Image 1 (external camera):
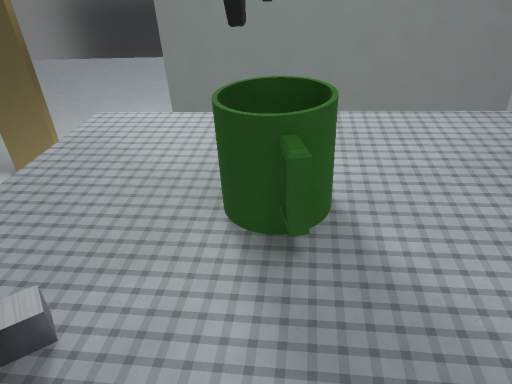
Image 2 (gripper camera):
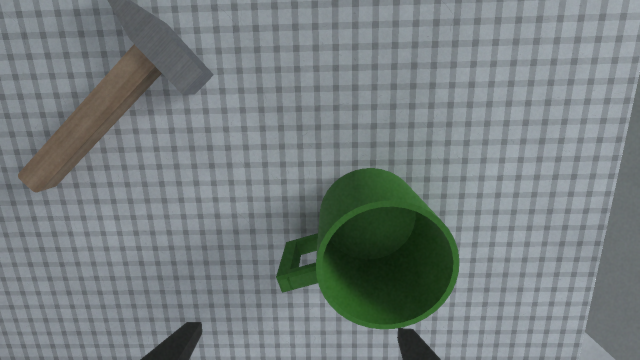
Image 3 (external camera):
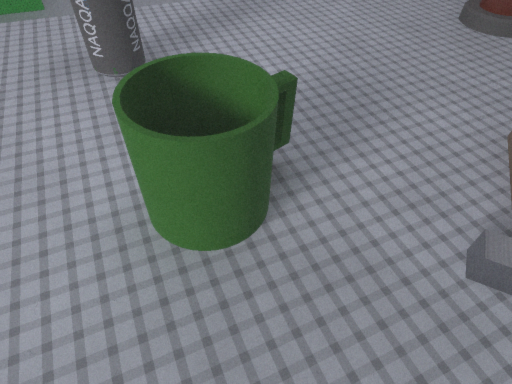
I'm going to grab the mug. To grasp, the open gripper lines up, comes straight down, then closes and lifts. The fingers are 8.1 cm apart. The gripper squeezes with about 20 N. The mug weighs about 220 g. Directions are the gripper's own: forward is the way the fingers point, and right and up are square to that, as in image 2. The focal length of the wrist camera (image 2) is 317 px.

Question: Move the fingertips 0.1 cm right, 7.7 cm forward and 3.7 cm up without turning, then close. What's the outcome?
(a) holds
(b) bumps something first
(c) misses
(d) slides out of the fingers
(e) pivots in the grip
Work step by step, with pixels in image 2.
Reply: Open fingertips: (246, 190) and (376, 193)
Their height above the table: 6.3 cm
Way in: a finger hits the mug at (382, 200).
Answer: b
